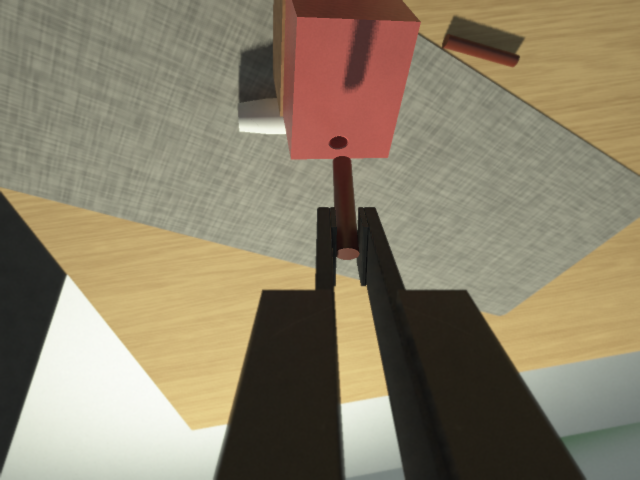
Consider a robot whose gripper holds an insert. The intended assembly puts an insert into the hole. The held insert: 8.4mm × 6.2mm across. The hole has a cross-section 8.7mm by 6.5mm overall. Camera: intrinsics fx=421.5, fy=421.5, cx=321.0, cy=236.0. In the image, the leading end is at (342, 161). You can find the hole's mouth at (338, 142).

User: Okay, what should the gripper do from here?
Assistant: Tilt the insert's back end 8° right and 3° to the far side, pivoting on its leading end. Turn it 5° clockwise, as seen from its back end. Move the insert 1.2 mm right. Then slide it straight in.

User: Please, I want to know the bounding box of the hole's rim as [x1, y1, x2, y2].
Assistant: [329, 136, 347, 148]

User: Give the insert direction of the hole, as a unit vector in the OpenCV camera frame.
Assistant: [-0.15, -0.71, 0.68]

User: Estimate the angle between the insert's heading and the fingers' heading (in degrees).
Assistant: 23

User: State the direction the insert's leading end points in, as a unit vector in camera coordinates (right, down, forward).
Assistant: [0.00, -0.72, 0.70]

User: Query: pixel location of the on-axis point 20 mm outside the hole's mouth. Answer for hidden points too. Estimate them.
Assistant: (347, 168)

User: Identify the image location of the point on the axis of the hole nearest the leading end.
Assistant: (344, 161)
